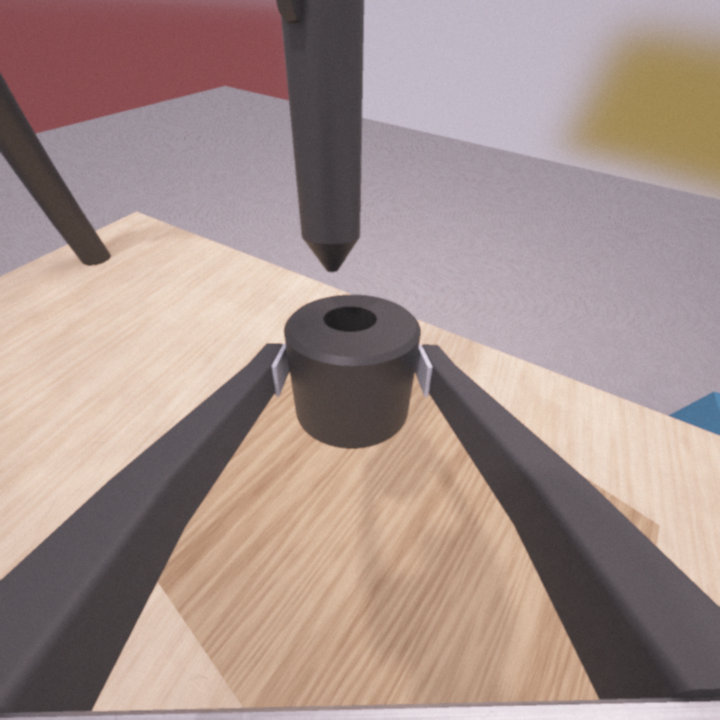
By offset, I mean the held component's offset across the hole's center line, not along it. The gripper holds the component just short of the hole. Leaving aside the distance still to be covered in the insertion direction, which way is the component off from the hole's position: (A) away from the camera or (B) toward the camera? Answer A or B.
A
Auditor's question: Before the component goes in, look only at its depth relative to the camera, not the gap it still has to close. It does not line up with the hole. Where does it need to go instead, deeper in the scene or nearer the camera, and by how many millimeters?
Nearer the camera, 6.0 mm
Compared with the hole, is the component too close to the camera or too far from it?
Too far
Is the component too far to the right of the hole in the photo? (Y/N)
N
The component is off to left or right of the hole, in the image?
Left
